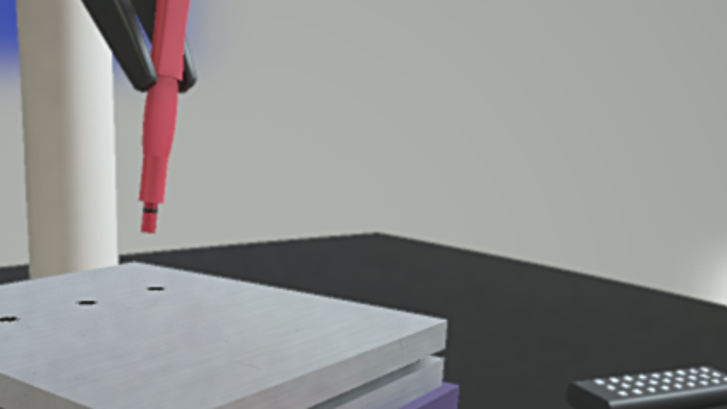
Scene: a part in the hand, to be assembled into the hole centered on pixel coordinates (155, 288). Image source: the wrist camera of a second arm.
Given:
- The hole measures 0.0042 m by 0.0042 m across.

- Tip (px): (147, 233)
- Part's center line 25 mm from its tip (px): (158, 135)
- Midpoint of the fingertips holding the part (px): (168, 87)
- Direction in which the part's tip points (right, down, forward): [-0.11, 0.98, 0.15]
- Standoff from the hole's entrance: 8.7 mm
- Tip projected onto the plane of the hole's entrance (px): (148, 266)
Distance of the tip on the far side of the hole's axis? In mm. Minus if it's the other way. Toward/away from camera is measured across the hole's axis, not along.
28.2
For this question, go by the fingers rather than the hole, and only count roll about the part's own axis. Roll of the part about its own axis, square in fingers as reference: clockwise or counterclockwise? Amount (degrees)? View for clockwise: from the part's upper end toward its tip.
Unclear from this view: somewhere between 16° clockwise and 40° counterclockwise. A closer look or another angle would help.
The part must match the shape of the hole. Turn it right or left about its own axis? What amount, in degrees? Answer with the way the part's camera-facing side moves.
Hard to tell from this view: probably between 7° left and 49° right. A closer look or another angle would help.
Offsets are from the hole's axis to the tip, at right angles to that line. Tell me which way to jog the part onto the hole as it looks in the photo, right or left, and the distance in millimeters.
Right, 1.8 millimeters
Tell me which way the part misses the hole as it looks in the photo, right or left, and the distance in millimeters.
Left, 1.8 millimeters
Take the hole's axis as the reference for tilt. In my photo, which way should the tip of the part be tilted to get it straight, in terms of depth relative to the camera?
Away from the camera
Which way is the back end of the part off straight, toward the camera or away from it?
Away from the camera, by 6°.
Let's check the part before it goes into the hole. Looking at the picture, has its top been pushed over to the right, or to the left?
Right
